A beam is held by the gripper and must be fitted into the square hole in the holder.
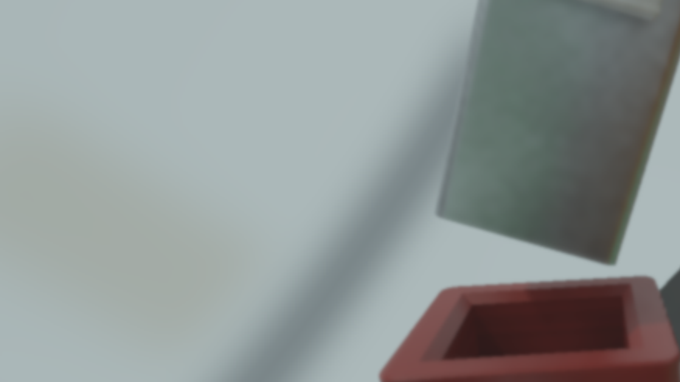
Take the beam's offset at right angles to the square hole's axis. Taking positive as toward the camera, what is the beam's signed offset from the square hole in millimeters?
-6.7 mm

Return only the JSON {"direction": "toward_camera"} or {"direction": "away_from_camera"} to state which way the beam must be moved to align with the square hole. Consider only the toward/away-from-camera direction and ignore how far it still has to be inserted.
{"direction": "toward_camera"}

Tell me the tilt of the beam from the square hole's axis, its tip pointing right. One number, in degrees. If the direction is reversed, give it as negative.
-19

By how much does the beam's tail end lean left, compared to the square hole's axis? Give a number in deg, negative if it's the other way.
-19
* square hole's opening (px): (540, 316)
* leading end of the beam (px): (534, 222)
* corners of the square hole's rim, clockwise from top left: (470, 295), (621, 286), (630, 344), (435, 356)
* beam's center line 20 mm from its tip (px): (563, 110)
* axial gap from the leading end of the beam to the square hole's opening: 15.8 mm
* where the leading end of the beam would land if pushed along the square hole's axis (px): (542, 304)
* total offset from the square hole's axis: 6.7 mm
